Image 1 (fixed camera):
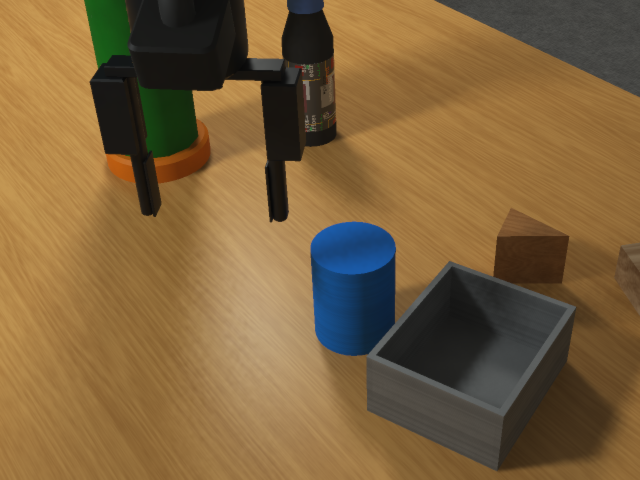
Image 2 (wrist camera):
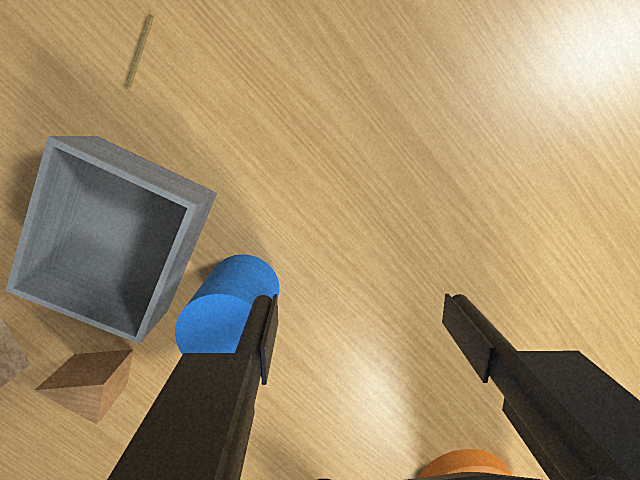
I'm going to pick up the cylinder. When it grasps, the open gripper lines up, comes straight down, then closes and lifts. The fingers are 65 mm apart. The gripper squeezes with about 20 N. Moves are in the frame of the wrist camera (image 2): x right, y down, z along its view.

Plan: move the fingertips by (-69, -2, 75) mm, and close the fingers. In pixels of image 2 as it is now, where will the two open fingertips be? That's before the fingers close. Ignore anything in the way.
(177, 281) and (285, 281)

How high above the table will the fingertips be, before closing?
52 mm

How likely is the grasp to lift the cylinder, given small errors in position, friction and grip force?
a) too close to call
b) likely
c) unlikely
c

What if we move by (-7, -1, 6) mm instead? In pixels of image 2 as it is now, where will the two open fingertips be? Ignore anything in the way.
(262, 302) and (421, 301)

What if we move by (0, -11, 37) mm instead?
(286, 272) and (417, 271)

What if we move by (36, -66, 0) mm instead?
(369, 140) and (534, 141)
